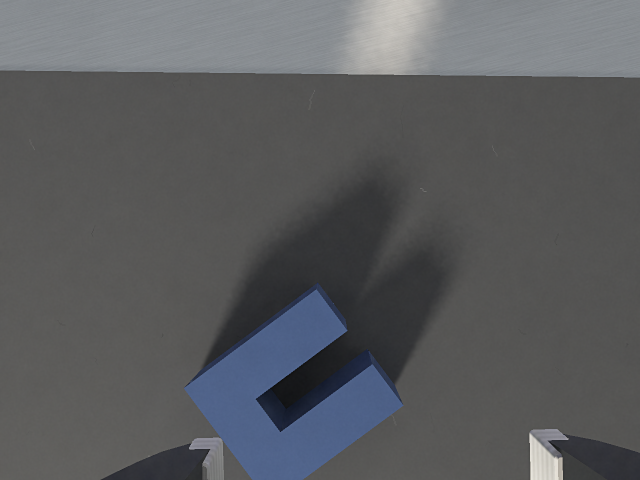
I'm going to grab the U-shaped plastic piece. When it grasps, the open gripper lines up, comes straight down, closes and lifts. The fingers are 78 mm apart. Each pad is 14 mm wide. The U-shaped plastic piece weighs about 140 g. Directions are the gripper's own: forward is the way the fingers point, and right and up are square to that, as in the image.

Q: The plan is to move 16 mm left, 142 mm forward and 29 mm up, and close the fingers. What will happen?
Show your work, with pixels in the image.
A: Open fingertips: (247, 292) and (394, 287)
Their height above the table: 15 mm
Way in: clear.
The fingers overlap it by 19 mm from their tips.
They meet a corner or a slope.
That's too steep for friction to hold.
Answer: It slips out as the fingers close.
